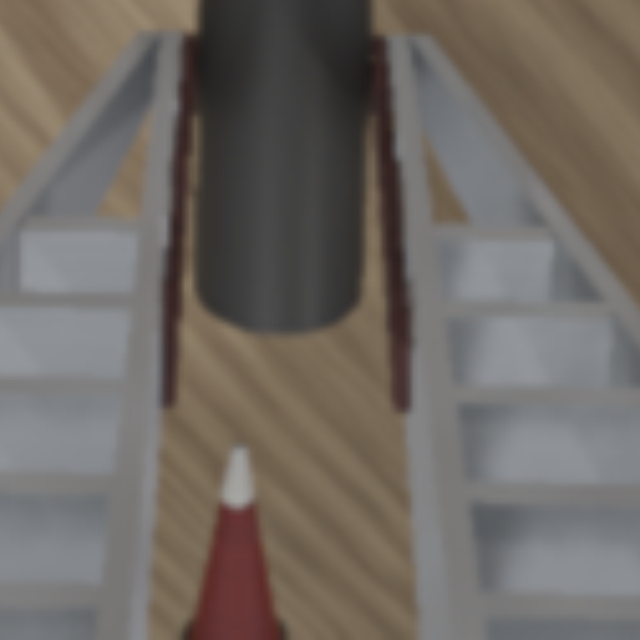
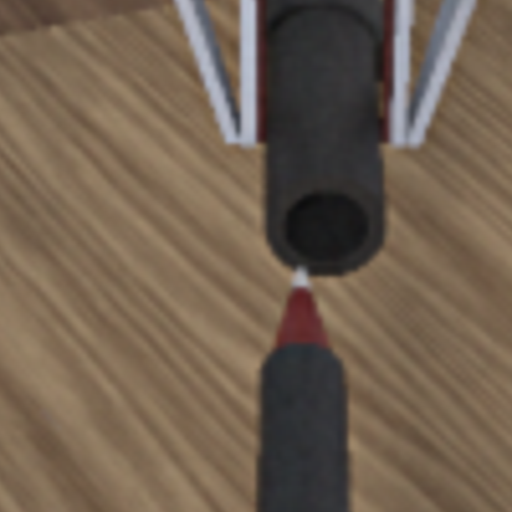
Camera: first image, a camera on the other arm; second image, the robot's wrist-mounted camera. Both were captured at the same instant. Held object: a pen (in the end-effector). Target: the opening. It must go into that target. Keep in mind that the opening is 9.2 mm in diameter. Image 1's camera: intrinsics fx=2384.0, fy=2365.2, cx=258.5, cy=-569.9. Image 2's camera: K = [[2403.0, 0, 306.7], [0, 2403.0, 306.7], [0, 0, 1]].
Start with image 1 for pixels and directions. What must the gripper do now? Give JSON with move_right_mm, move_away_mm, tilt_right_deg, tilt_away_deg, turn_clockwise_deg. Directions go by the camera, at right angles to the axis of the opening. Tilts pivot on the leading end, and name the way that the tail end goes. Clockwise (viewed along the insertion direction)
{"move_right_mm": 2.8, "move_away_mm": 2.9, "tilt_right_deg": 0, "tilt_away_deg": 0, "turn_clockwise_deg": 0}
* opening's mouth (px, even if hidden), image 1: [278, 283]
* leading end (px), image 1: [238, 445]
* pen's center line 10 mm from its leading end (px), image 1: [236, 553]
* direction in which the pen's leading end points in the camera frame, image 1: [0.02, -0.97, -0.25]
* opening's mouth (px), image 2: [325, 227]
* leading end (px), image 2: [300, 271]
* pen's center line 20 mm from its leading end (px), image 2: [302, 389]
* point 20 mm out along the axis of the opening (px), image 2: [329, 335]
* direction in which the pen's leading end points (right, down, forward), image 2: [-0.01, -0.58, 0.82]
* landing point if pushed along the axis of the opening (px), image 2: [299, 205]
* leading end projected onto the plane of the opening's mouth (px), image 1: [241, 304]
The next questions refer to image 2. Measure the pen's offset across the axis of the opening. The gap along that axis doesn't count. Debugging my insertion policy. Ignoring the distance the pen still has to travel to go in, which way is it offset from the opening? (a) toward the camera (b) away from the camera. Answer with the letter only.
a
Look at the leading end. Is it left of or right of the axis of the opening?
left
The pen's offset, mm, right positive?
-3 mm
